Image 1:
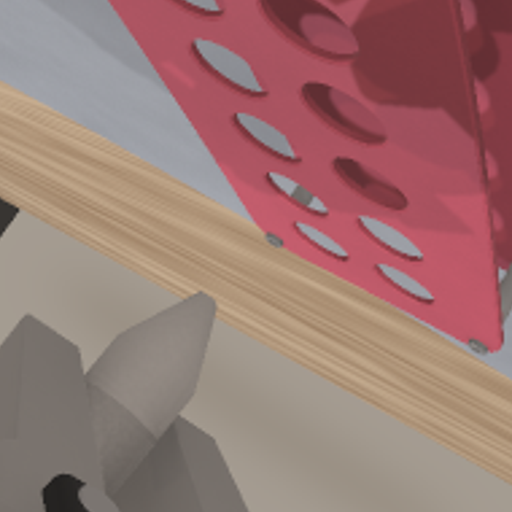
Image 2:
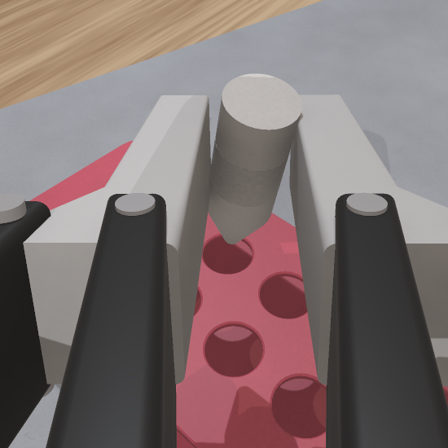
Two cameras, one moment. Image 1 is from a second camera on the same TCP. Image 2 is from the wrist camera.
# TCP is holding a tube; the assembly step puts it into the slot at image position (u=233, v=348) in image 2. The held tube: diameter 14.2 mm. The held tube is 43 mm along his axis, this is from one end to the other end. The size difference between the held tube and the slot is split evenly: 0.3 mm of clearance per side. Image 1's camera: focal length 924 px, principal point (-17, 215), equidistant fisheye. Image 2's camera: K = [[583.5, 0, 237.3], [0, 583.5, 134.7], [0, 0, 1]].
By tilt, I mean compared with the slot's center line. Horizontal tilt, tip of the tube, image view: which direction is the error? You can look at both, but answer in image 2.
Left

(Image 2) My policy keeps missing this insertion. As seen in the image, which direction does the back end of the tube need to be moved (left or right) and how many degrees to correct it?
Left, 6.9 degrees
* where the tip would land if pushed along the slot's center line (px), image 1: (322, 124)
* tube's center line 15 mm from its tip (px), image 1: (145, 377)
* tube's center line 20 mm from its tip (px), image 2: (243, 182)

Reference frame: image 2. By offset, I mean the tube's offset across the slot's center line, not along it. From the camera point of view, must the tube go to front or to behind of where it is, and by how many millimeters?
To front, 8 mm

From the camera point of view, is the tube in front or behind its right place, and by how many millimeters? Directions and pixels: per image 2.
Behind, 8 mm
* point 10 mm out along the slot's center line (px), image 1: (309, 170)
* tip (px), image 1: (208, 299)
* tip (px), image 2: (231, 237)

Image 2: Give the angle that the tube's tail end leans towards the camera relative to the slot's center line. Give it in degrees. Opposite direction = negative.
7.7

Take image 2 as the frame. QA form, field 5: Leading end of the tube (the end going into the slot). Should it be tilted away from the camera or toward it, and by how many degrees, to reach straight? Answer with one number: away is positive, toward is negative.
-7.7°
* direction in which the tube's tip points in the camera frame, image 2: [-0.13, 0.68, 0.72]
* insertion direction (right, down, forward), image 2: [-0.01, 0.78, 0.63]
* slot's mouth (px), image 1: (342, 116)
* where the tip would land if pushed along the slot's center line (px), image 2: (230, 321)

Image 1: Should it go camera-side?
Yes.

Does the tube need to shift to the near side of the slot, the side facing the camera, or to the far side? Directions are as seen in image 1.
near

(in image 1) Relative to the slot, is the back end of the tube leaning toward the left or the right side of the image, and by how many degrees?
Toward the left side, 3.6 degrees

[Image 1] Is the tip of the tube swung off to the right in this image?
Yes.
